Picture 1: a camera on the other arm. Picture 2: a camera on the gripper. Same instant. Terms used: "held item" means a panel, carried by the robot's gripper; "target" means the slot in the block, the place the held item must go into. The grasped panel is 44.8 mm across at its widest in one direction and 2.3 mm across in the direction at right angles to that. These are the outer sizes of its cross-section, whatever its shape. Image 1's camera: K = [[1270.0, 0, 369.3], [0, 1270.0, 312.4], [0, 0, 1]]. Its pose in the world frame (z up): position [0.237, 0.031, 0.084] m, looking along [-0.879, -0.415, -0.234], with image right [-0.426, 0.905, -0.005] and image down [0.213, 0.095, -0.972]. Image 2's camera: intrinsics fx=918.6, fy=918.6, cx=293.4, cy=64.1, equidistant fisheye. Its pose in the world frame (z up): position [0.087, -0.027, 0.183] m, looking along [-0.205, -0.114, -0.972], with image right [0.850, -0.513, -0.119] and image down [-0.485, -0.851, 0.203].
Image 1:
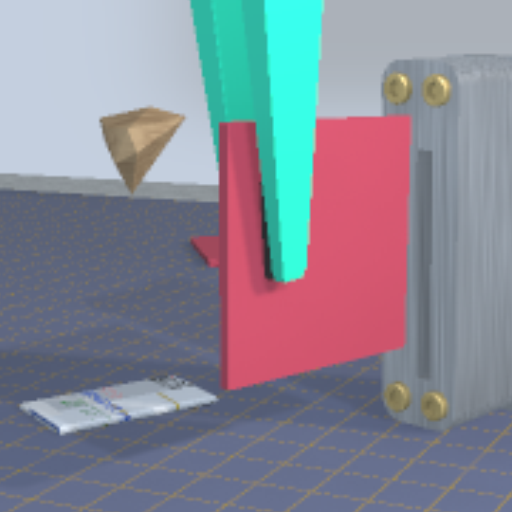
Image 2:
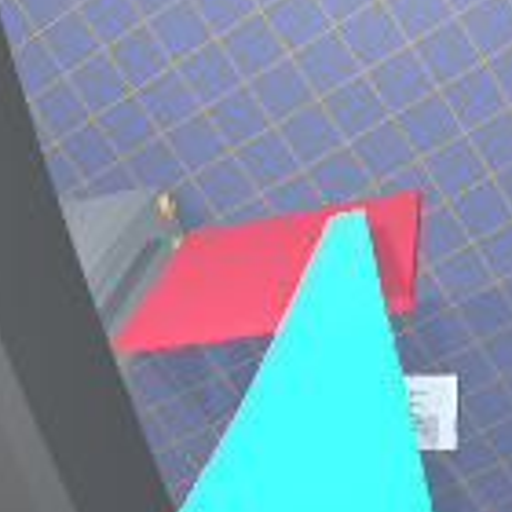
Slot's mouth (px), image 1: (424, 266)
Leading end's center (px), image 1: (403, 233)
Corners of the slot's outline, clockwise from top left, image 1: (417, 149), (432, 150), (430, 380), (416, 377)
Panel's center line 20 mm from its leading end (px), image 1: (333, 243)
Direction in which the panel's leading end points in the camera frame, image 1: [0.66, -0.14, 0.74]
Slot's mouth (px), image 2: (133, 275)
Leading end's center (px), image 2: (155, 285)
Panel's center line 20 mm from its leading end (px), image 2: (262, 268)
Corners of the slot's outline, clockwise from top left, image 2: (161, 221), (166, 237), (97, 342), (90, 323)
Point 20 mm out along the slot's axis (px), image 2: (234, 256)
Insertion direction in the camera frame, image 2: [-0.96, 0.23, 0.17]
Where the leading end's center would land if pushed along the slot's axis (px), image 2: (120, 291)
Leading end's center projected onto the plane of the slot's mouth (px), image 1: (425, 228)

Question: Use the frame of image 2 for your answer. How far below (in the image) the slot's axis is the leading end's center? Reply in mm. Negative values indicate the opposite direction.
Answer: 2.5

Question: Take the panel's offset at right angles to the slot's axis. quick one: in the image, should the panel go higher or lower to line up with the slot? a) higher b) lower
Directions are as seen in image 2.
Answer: a

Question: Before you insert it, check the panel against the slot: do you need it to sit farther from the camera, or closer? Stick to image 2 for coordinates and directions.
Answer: Farther

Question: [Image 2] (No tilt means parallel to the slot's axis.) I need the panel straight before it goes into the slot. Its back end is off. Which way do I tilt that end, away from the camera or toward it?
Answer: Away from the camera.

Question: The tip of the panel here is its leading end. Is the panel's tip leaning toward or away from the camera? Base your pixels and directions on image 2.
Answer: It's leaning away from the camera.
